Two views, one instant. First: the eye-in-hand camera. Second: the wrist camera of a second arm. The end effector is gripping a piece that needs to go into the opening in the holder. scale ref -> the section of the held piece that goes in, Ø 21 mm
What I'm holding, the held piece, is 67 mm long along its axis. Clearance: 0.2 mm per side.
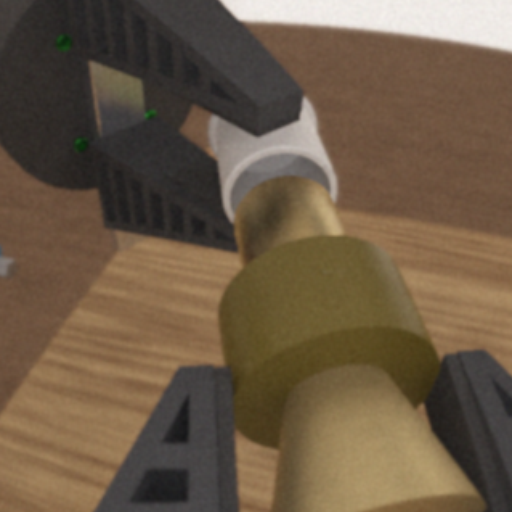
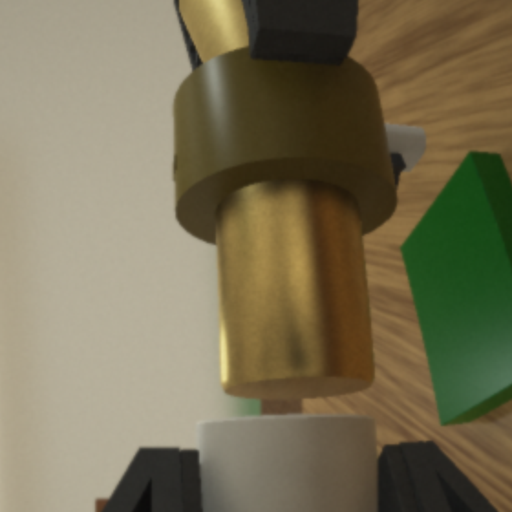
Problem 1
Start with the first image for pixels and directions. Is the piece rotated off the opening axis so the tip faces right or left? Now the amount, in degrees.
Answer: Left, 2°
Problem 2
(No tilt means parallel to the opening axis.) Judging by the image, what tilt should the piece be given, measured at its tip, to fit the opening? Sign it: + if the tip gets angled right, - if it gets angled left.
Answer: 2°
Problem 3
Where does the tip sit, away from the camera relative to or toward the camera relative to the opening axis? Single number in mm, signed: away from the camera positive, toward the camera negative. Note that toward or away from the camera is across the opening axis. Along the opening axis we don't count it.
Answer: 1.8
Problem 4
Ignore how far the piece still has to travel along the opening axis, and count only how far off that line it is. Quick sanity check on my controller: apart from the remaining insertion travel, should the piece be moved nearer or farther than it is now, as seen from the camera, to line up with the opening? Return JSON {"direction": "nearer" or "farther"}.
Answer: {"direction": "nearer"}
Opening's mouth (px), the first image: [281, 197]
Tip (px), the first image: [283, 216]
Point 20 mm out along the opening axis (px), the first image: [297, 261]
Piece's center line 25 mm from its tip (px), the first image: [311, 305]
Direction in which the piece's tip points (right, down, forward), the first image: [-0.10, -0.71, 0.70]
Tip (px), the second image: [298, 389]
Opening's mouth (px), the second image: [285, 420]
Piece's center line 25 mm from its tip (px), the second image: [287, 217]
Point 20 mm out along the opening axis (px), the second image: [280, 275]
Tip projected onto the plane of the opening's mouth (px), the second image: [298, 420]
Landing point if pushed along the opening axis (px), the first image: [280, 204]
